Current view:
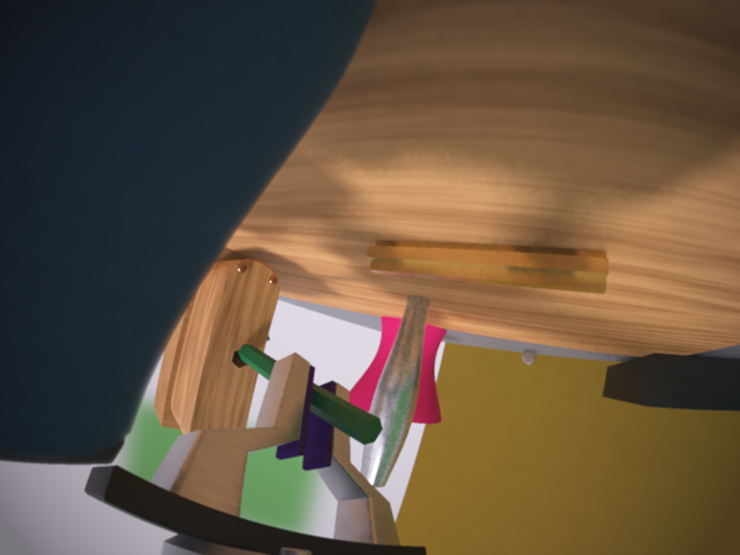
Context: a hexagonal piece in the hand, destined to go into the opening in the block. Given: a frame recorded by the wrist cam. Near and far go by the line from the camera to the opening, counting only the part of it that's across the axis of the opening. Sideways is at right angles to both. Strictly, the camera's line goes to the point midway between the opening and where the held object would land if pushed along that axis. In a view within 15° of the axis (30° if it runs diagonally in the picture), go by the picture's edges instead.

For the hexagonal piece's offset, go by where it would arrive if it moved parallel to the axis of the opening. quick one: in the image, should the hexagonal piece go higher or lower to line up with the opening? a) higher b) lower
b
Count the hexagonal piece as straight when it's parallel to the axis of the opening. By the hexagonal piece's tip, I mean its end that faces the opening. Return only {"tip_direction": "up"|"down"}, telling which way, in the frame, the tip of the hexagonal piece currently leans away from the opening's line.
{"tip_direction": "up"}
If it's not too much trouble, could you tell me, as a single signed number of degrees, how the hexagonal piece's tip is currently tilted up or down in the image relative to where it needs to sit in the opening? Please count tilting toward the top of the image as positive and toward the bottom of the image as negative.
+3°
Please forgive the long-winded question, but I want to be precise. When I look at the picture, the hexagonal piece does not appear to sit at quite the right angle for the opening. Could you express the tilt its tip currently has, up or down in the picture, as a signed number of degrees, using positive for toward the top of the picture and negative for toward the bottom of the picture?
+3°
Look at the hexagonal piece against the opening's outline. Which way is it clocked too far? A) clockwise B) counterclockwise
A
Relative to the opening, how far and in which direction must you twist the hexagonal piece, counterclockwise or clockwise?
Twist it 22° counterclockwise.
